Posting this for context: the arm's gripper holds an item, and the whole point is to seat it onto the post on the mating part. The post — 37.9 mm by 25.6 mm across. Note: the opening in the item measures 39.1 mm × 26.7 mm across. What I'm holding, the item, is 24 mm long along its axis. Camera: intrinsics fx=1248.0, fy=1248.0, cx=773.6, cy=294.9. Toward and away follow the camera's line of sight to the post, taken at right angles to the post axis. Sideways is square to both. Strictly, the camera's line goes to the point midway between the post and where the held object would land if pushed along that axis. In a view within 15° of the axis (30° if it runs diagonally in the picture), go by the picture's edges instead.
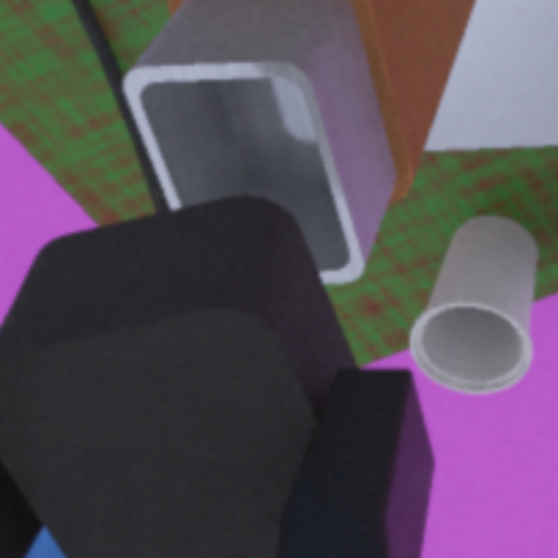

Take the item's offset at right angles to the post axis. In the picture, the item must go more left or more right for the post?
More left
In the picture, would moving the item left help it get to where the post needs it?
Yes
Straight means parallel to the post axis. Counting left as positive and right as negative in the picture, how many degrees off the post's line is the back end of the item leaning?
-6°
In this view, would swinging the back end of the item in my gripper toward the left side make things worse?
No
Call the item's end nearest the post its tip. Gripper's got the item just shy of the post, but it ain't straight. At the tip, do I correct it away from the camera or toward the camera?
Toward
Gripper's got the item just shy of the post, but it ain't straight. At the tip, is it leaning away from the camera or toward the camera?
Away
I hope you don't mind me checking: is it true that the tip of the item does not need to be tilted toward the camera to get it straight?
No
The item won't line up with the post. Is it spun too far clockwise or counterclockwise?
It's spun 6° too far counterclockwise.
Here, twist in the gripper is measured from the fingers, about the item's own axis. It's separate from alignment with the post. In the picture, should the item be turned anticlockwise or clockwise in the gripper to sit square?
clockwise
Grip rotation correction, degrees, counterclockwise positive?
-8°
